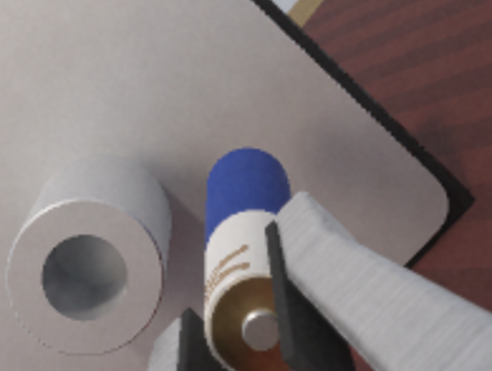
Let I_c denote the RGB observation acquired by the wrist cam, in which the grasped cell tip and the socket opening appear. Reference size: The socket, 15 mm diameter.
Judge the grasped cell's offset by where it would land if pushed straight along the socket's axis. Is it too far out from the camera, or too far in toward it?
Too far in toward the camera, 19.4 mm.
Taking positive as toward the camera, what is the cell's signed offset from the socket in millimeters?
+19.4 mm
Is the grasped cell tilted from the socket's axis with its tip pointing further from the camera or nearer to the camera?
Nearer
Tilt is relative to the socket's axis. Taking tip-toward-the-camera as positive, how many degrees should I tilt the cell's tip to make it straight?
-2 degrees
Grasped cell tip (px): (247, 188)
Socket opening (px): (84, 277)
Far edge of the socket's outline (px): (78, 320)
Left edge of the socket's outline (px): (42, 272)
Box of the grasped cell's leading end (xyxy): [206, 147, 288, 228]
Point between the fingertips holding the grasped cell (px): (255, 294)
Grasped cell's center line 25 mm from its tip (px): (253, 246)
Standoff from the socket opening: 0.4 mm
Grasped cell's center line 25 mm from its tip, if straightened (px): (252, 239)
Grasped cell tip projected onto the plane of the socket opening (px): (247, 187)
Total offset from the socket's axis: 32.2 mm
